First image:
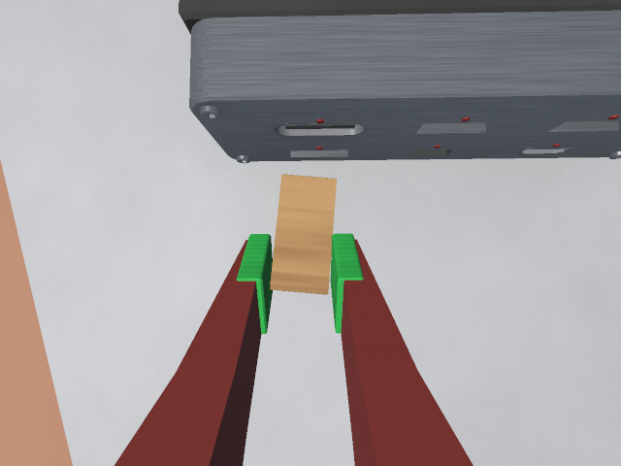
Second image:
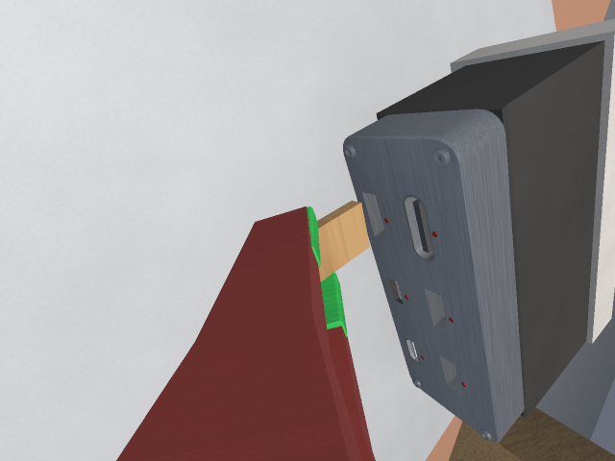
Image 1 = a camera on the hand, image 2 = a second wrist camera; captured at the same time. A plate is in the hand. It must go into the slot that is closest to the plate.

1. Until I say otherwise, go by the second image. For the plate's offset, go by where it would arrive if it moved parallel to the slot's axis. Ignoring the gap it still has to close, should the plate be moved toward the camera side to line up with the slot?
No

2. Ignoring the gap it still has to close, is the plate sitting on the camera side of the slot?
Yes

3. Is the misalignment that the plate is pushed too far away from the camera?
No

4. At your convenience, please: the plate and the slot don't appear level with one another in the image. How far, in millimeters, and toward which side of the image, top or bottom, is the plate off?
Toward the top, 0.7 mm

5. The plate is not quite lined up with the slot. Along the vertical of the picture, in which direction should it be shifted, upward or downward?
Downward

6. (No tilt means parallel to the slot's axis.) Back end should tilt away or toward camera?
away
